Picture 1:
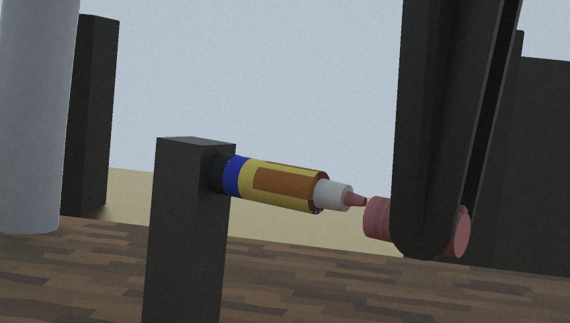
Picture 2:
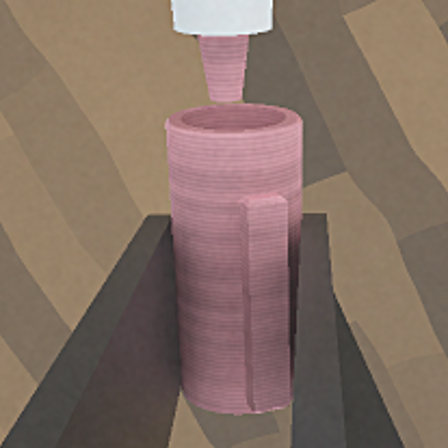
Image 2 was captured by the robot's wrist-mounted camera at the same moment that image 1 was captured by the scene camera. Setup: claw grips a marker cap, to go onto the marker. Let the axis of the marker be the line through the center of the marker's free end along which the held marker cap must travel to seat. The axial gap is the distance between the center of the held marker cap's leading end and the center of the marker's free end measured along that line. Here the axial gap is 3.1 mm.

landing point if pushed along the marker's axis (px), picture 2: (232, 89)
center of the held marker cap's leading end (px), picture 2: (233, 117)
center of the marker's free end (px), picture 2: (225, 98)
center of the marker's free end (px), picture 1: (365, 202)
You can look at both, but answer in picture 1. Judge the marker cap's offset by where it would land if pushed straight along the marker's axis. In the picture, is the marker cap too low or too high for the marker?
It's too low in the picture.
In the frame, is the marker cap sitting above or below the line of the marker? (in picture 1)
Below
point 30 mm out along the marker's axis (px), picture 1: (444, 218)
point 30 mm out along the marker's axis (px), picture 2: (235, 352)
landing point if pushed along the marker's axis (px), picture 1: (364, 214)
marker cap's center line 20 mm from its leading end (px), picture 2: (239, 283)
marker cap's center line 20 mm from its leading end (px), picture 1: (424, 227)
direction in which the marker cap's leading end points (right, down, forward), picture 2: [0.00, -0.92, -0.39]
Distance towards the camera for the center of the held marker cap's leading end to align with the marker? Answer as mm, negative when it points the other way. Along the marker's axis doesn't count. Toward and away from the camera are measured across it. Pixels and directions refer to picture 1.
+1.2
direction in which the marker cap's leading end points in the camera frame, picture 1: [-0.84, -0.15, 0.52]
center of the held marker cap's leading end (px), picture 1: (371, 216)
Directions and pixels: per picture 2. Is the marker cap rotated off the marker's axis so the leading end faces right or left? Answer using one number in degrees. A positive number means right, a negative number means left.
0.0
